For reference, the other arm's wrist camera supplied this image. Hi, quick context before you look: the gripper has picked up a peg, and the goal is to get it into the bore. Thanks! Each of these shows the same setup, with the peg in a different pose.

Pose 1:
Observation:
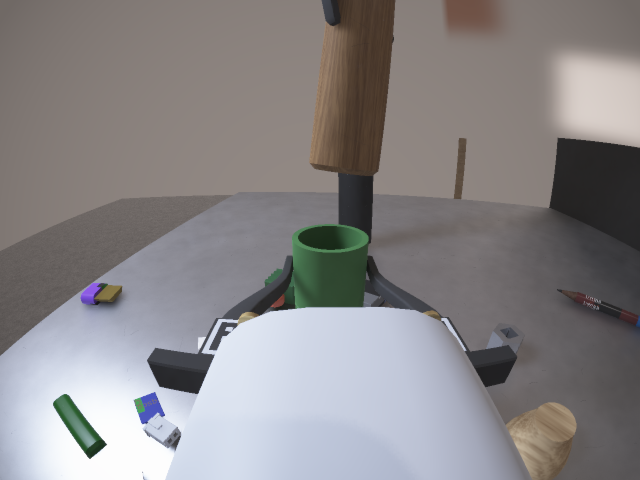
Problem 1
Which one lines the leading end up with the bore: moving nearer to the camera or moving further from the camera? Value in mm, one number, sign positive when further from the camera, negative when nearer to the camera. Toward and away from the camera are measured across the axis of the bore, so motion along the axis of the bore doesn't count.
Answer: 3
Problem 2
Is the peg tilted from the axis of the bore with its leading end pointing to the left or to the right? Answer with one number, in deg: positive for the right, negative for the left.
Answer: -6
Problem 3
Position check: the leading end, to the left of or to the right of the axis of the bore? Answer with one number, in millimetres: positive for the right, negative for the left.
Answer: 5
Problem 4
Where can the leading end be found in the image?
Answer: (343, 171)
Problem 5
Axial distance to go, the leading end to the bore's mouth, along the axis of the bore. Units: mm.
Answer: 27 mm

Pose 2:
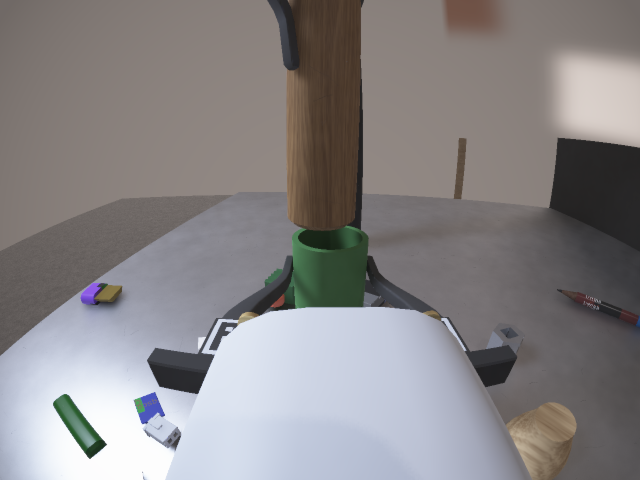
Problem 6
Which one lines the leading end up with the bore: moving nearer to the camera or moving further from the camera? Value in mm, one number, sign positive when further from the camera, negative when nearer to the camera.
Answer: 4
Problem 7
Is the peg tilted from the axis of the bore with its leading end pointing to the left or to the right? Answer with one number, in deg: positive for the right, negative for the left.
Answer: -1
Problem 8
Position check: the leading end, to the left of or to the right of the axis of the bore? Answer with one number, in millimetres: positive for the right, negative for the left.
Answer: -4
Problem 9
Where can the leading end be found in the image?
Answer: (321, 220)
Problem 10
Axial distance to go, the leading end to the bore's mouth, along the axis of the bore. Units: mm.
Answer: 8 mm
